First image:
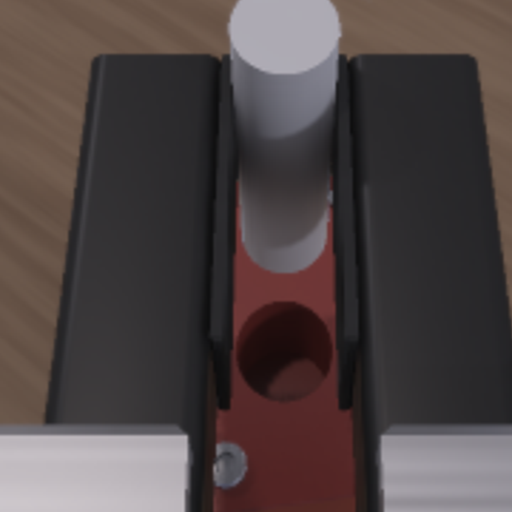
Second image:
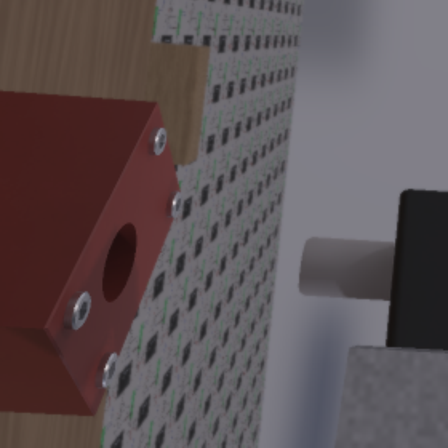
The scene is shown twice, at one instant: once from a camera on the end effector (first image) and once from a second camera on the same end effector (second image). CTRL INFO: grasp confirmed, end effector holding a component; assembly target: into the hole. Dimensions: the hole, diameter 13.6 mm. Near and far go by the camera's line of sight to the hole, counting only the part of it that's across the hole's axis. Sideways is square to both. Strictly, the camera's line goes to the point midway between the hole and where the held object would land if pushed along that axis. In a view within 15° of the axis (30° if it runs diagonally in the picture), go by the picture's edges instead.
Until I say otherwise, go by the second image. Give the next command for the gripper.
Move the component 1.3 mm down in the image. Then slide it straight in.
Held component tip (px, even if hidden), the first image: (284, 234)
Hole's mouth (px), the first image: (284, 350)
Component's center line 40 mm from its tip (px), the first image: (284, 52)
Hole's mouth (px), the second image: (120, 261)
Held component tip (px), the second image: (303, 265)
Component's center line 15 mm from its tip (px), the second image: (382, 270)
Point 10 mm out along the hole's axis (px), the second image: (174, 264)
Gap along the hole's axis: 33.7 mm
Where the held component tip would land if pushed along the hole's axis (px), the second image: (124, 254)
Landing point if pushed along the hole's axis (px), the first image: (284, 338)

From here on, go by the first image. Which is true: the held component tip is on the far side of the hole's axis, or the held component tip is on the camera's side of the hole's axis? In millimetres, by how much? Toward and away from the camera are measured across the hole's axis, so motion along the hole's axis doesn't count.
Far side, 1.6 mm

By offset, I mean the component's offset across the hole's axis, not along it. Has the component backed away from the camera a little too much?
Yes
